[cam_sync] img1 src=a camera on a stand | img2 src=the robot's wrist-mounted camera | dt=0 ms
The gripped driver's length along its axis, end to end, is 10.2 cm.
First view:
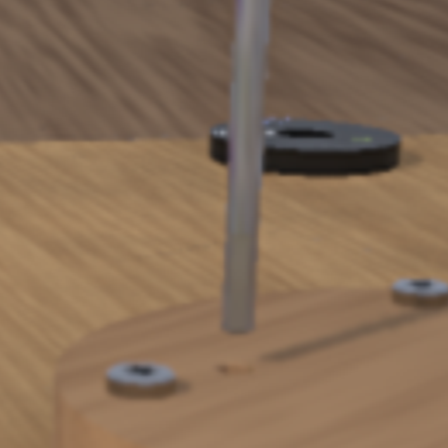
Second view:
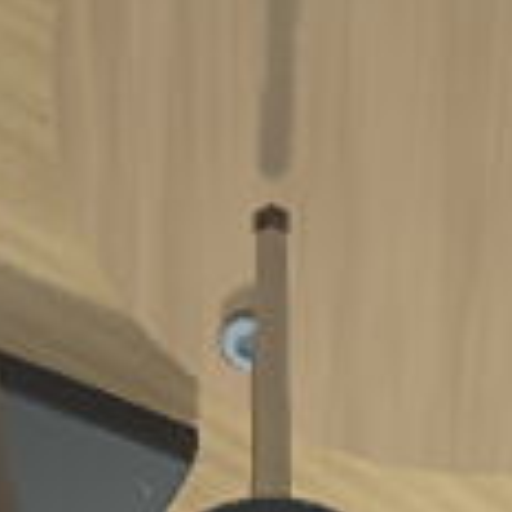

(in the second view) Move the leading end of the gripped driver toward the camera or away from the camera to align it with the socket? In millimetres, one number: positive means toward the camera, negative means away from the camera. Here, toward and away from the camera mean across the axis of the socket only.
+0.1
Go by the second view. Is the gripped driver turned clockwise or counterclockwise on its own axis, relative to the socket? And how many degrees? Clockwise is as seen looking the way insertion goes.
Can't tell exactly from this view: probably between 5 deg clockwise and 32 deg counterclockwise. I'd look again from closer, or from another side.
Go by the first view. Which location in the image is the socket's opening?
(236,368)
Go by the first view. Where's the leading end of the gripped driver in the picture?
(237,331)
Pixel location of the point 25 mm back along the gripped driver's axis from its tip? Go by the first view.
(249,75)
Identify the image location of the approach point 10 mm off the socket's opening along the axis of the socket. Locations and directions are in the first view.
(240,269)
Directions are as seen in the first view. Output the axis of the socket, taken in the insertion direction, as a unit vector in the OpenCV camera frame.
[-0.03, 0.95, 0.30]
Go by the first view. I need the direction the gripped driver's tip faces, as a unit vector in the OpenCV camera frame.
[-0.03, 0.95, 0.30]
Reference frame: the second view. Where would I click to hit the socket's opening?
(271,222)
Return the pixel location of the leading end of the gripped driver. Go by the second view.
(271,240)
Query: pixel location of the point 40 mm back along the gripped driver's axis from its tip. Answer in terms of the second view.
(270,472)
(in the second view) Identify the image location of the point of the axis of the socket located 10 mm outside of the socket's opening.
(270,269)
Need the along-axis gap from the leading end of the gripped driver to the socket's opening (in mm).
3.8 mm
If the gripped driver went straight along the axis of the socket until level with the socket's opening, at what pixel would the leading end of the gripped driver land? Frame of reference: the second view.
(271,222)
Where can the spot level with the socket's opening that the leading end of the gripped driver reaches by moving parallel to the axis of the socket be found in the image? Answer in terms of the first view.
(235,369)
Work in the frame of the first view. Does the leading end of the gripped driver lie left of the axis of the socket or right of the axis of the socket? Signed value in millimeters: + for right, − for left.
0.0
